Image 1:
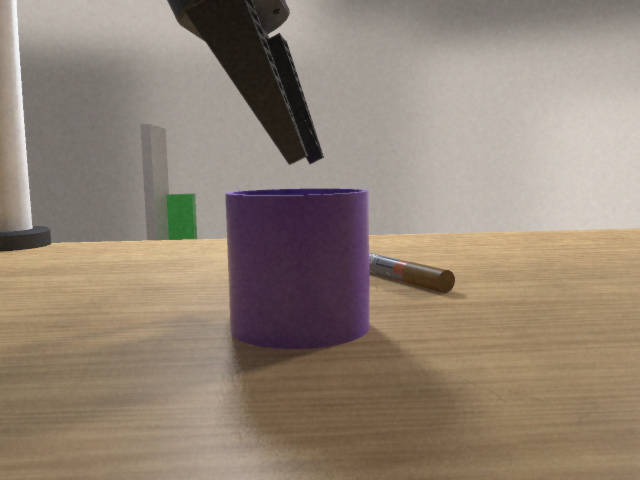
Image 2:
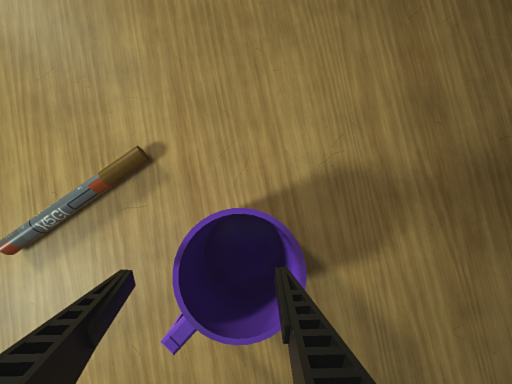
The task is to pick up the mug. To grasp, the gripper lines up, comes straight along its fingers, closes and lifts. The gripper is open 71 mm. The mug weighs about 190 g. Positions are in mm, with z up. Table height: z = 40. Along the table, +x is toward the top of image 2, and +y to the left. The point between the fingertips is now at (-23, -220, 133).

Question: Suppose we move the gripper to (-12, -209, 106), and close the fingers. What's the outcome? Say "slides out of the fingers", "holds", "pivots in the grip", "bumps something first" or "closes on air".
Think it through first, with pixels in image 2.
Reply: Open fingertips: (139, 246) and (253, 244)
Their height above the table: 66 mm
Way in: clear.
The fingers overlap it by 13 mm from their tips.
Width at the pads: 9 mm
Once gripped, the pads press on it head-on.
Weight: about 190 g
Center of mass: (237, 264)
The pads can hold that.
Answer: holds

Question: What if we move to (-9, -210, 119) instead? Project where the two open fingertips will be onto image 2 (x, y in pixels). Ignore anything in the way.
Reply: (130, 244) and (255, 242)

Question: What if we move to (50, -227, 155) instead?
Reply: (132, 118) and (294, 118)

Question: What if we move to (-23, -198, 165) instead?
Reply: (29, 303) and (224, 299)

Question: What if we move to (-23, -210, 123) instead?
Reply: (125, 272) and (254, 269)
